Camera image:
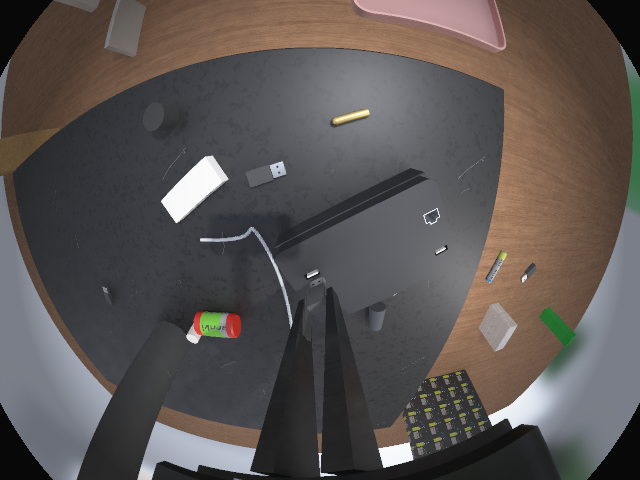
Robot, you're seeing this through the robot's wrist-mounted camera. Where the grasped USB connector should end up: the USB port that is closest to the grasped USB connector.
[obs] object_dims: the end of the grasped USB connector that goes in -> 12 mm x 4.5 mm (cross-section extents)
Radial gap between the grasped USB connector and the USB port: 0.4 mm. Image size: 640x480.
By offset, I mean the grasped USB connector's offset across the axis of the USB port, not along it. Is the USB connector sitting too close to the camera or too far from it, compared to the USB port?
Too far
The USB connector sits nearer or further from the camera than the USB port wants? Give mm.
Further, 4.8 mm.
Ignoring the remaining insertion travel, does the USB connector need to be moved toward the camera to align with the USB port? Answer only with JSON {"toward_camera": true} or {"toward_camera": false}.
{"toward_camera": true}
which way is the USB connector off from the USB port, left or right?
right
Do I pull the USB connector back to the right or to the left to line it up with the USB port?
left
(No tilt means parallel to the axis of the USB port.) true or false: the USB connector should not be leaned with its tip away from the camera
true
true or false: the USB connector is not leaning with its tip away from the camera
false
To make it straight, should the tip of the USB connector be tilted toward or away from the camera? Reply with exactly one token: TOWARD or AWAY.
TOWARD
